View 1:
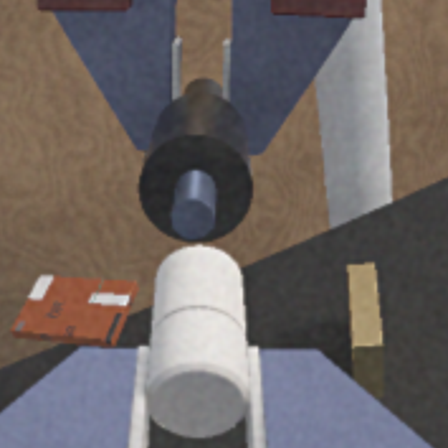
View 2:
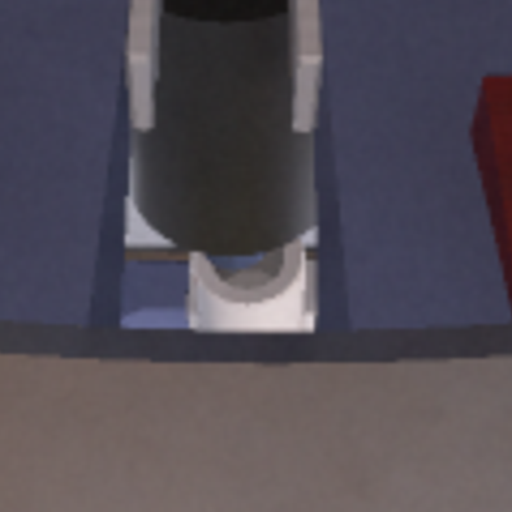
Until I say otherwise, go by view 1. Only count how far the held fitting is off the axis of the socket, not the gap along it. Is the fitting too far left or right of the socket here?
left
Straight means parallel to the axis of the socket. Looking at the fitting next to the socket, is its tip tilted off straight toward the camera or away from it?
Its tip is tilted off toward the camera.
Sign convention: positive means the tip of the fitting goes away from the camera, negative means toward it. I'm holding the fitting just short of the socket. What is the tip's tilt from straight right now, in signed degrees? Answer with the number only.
-8
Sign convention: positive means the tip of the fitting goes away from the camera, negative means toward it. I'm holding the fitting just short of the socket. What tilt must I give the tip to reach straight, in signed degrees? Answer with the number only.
8
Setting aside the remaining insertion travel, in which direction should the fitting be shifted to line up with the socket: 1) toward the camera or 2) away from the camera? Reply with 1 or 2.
2
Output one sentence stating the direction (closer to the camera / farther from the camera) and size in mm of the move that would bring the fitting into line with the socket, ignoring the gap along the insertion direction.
Move it 3 mm farther from the camera.
